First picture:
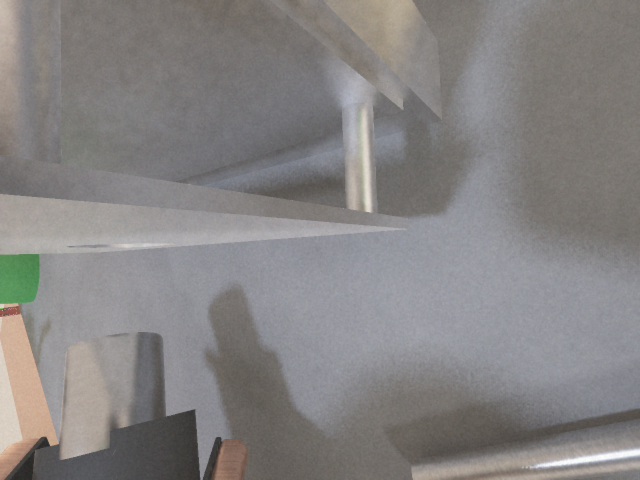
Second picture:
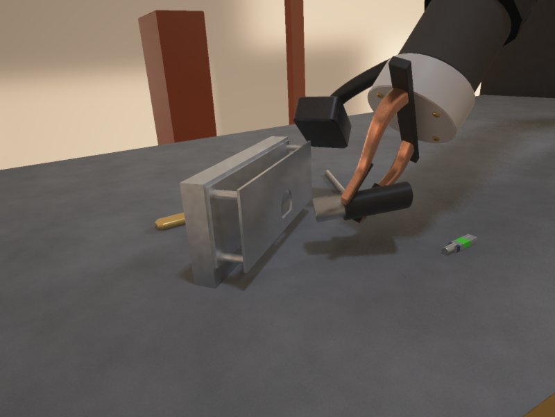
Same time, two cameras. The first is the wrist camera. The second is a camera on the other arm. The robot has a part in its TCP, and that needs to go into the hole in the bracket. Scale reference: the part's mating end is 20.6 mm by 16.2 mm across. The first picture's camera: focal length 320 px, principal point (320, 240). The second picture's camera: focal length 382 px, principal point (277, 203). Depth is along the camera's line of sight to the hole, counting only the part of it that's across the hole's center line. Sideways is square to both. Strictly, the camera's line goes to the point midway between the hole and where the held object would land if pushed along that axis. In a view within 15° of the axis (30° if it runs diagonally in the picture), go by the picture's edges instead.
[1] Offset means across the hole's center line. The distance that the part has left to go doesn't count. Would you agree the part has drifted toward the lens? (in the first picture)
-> No
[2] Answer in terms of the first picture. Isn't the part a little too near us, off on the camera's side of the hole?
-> No
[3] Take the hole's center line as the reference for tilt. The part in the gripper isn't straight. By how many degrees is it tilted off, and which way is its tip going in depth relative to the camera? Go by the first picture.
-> 24°, tip away from the camera
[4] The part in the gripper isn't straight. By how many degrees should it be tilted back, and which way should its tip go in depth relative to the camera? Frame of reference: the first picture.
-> 24°, tip toward the camera
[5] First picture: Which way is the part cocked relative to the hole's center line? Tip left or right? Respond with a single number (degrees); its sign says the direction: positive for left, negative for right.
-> -1
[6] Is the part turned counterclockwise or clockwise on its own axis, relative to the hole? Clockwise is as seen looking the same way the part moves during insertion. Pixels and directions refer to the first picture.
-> clockwise
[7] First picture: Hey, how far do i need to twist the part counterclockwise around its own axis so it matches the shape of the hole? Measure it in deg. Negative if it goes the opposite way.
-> 28
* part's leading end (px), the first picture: (117, 342)
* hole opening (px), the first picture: (129, 245)
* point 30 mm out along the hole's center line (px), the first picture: (131, 373)
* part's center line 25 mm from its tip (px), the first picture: (116, 456)
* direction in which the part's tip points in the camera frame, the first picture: [-0.23, -0.89, 0.38]
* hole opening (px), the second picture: (286, 204)
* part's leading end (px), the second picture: (315, 213)
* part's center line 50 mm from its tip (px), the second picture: (386, 198)
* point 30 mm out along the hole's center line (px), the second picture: (326, 208)
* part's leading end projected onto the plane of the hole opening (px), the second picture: (282, 209)
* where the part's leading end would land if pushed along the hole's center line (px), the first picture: (116, 247)
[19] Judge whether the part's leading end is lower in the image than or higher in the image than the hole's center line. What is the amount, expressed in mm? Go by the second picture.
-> lower, 3.9 mm
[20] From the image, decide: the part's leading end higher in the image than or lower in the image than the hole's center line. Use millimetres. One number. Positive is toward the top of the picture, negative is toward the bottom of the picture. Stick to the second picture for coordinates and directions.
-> -3.9
